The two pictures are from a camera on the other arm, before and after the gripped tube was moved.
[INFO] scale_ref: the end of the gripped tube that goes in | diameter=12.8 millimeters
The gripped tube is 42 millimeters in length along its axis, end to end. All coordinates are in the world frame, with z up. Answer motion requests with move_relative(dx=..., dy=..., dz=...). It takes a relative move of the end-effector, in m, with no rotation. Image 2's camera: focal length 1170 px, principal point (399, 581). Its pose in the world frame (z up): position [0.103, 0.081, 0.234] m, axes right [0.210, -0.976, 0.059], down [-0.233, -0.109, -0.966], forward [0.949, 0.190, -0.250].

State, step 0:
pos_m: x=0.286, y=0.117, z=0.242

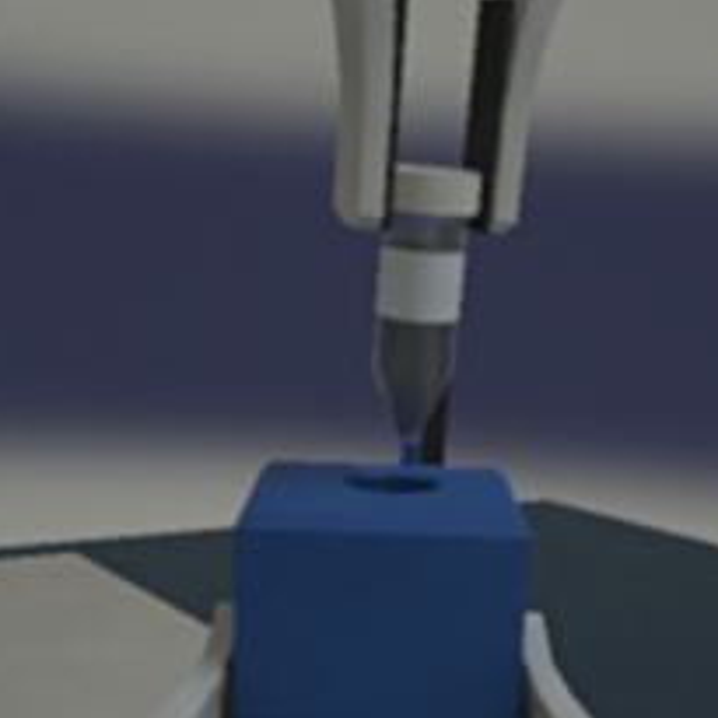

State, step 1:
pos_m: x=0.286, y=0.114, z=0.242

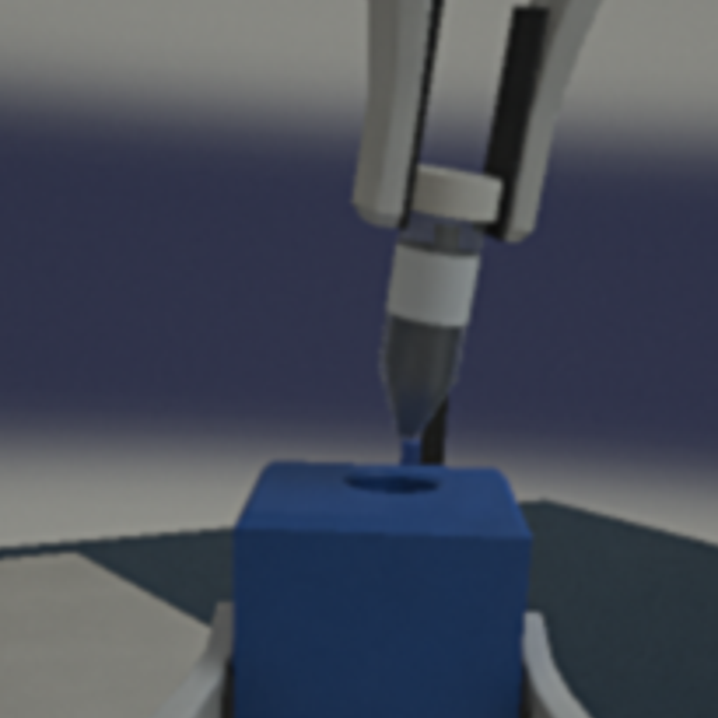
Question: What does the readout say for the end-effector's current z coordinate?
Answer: 0.242 m
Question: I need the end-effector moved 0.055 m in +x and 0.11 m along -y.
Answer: move_relative(dx=0.055, dy=-0.110, dz=0.000)
